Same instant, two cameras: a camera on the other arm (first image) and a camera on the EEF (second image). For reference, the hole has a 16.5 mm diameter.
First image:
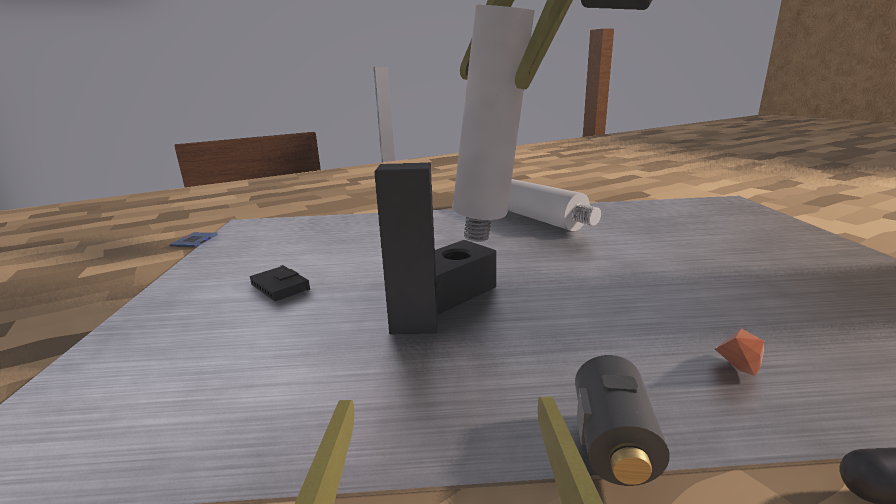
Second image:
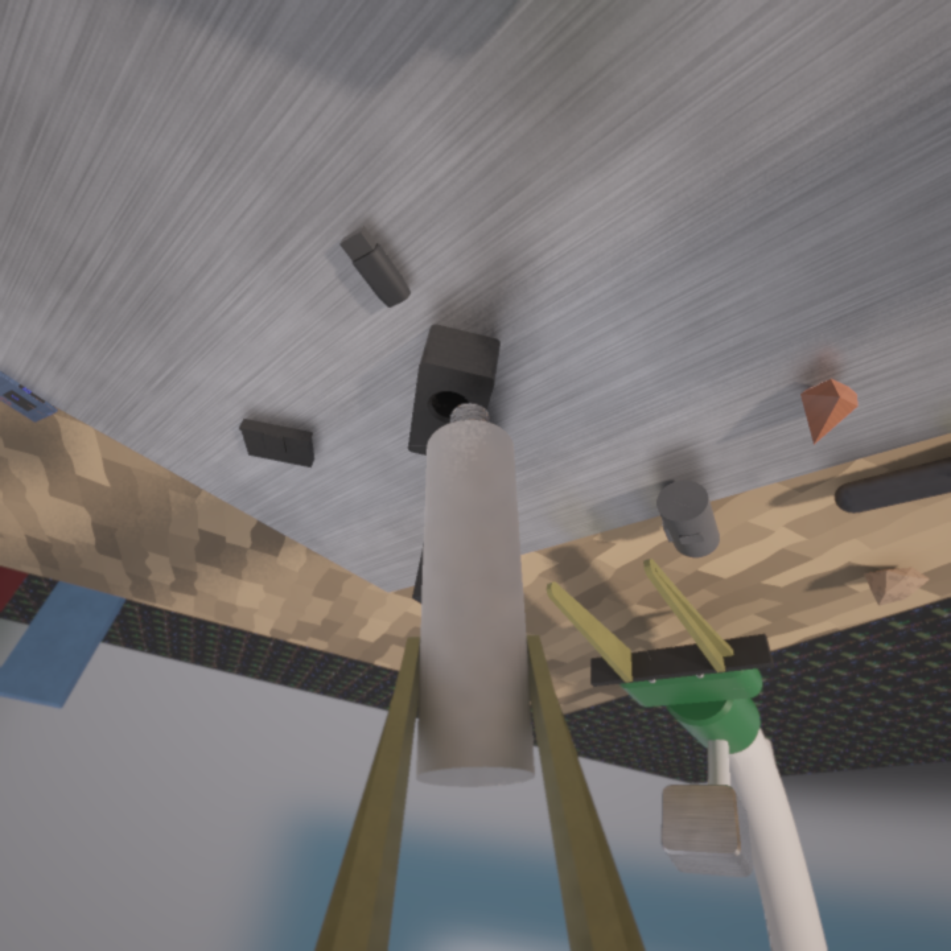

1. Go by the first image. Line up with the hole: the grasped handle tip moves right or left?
Left

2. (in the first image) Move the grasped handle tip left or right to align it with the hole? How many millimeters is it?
12.4 mm left

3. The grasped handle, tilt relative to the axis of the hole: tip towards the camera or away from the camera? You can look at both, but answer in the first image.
Away

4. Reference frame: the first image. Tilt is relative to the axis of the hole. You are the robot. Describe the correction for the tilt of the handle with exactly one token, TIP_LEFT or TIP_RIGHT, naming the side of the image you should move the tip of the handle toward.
TIP_RIGHT

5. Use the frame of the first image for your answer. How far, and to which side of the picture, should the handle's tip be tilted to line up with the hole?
7° to the right
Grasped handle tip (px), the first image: (476, 237)
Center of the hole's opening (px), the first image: (456, 254)
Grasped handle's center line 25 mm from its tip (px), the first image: (481, 199)
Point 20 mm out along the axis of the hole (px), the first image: (456, 223)
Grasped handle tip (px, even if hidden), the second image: (470, 417)
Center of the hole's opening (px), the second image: (449, 407)
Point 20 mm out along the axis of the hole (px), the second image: (442, 442)
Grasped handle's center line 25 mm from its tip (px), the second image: (470, 464)
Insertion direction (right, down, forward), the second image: [0.12, -0.78, 0.61]
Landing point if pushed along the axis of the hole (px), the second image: (473, 398)
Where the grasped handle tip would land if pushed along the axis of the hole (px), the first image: (476, 253)
